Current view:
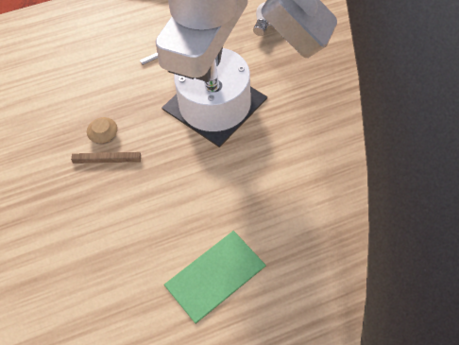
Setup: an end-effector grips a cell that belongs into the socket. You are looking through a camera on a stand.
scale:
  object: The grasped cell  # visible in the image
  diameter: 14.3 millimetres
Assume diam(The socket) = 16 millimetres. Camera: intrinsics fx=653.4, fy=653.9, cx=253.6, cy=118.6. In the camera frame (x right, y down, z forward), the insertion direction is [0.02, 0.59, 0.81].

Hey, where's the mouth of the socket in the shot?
(214, 85)
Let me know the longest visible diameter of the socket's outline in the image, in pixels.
16
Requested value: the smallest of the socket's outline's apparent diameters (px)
13
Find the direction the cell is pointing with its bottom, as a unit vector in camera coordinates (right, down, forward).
[0.04, 0.53, 0.85]
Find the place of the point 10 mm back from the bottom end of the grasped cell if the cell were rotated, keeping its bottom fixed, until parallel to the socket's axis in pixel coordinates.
(211, 79)
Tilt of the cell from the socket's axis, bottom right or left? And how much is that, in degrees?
2 degrees right
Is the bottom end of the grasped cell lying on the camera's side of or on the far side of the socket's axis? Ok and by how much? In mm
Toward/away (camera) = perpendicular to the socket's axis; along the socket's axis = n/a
0.5 mm to the camera's side
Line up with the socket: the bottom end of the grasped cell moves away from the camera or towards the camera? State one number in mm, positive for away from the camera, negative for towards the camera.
0.5
